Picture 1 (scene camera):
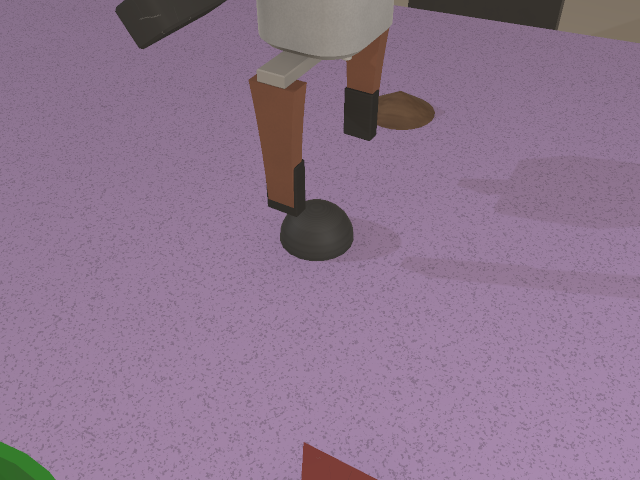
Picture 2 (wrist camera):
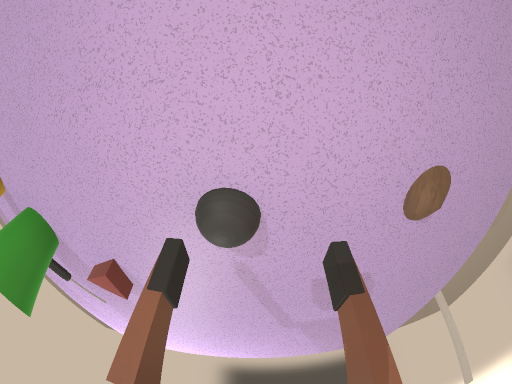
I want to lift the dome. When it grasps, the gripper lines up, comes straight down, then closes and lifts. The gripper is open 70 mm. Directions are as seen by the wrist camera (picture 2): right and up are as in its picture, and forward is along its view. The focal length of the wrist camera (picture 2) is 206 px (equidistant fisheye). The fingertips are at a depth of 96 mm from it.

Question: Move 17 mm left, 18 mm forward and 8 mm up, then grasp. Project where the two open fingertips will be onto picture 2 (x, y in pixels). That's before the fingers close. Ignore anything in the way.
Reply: [168, 227] and [287, 231]

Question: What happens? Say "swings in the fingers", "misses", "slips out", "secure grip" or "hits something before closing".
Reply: slips out
